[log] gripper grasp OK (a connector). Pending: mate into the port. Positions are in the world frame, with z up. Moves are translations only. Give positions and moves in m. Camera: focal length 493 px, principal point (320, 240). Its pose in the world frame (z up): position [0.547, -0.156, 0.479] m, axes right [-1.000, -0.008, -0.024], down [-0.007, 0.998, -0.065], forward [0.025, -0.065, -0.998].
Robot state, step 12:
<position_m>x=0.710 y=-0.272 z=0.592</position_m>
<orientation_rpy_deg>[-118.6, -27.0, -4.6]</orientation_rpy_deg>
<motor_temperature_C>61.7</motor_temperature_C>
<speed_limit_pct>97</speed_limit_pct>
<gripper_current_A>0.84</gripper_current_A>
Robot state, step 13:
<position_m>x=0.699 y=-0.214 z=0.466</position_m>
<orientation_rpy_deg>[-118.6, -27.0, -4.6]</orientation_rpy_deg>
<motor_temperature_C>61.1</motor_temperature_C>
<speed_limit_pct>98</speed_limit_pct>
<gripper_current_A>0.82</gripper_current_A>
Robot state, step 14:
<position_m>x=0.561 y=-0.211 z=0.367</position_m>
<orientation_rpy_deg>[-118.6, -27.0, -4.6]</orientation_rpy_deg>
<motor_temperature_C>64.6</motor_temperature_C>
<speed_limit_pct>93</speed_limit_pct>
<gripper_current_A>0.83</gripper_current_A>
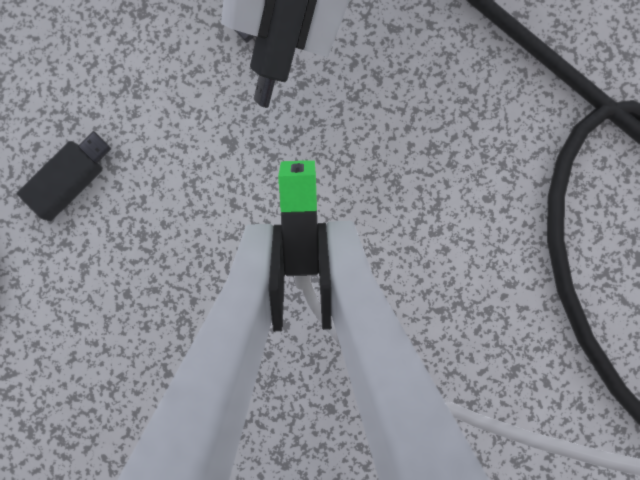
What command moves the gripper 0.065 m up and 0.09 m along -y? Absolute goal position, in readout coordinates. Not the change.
x=0.561 y=-0.301 z=0.432
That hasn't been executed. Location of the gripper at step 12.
x=0.710 y=-0.272 z=0.592
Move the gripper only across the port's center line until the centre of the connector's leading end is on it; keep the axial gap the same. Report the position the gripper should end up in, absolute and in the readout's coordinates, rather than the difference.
x=0.551 y=-0.204 z=0.381
